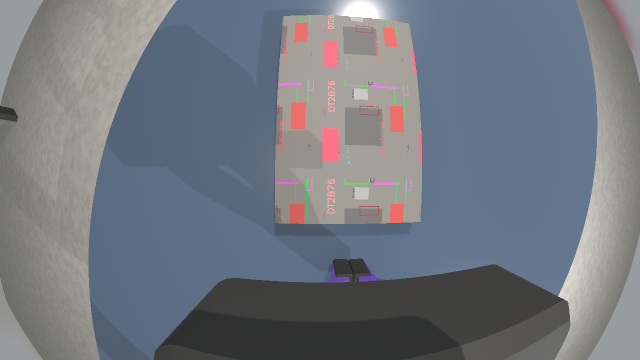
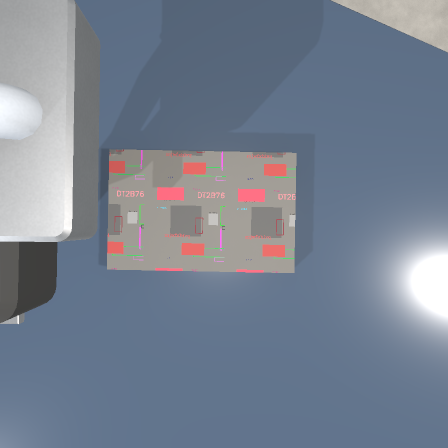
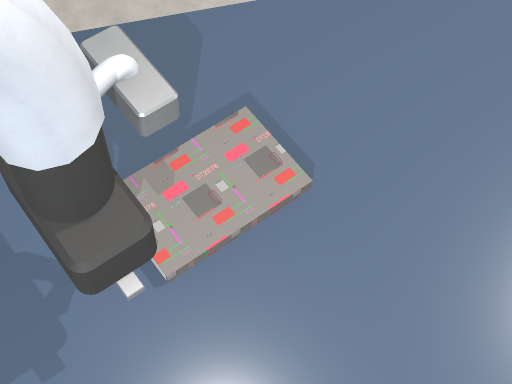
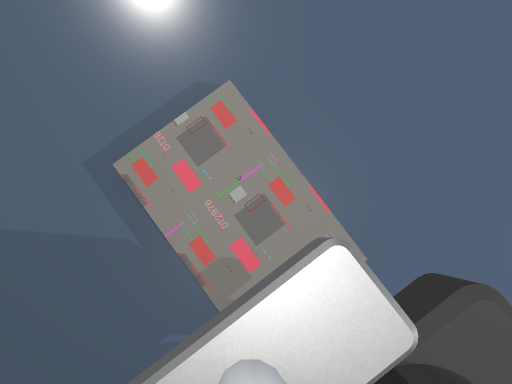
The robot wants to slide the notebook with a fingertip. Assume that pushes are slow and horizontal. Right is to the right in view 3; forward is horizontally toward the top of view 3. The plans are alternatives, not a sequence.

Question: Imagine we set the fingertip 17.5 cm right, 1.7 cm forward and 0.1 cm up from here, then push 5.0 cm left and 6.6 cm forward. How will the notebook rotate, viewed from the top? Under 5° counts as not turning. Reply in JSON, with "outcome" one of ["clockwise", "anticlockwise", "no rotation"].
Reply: {"outcome": "anticlockwise"}

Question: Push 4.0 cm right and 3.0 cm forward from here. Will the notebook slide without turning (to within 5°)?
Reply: Yes

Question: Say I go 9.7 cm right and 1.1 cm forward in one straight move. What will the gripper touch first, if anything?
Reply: The notebook

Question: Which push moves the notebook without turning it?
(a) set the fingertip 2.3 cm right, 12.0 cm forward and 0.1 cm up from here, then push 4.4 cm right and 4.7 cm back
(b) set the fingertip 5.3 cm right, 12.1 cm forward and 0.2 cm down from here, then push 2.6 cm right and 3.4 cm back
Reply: (a)

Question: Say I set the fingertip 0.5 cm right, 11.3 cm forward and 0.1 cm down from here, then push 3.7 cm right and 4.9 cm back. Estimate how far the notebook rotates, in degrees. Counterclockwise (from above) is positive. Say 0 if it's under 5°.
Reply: 13

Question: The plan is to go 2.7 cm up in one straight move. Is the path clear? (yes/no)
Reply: yes

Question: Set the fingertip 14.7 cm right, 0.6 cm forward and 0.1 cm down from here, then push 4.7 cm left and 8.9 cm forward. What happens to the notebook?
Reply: It slides, and turns counterclockwise by about 40° (seen from above).

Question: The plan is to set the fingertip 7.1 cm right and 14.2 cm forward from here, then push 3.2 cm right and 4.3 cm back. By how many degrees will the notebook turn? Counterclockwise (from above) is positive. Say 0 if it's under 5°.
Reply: -19

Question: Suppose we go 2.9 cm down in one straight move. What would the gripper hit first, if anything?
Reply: The table

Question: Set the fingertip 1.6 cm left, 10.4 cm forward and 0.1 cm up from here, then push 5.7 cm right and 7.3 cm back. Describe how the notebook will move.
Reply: It slides, and turns counterclockwise by about 30° (seen from above).

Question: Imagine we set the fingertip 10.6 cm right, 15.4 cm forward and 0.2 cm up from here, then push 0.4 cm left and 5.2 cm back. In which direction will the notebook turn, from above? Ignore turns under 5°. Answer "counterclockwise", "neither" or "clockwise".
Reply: clockwise

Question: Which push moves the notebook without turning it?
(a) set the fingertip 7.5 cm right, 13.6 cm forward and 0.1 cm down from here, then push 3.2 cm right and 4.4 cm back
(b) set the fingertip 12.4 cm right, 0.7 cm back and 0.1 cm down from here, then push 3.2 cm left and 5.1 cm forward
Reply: (b)

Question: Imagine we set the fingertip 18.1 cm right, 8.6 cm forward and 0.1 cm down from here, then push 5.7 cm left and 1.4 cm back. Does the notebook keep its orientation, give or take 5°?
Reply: Yes
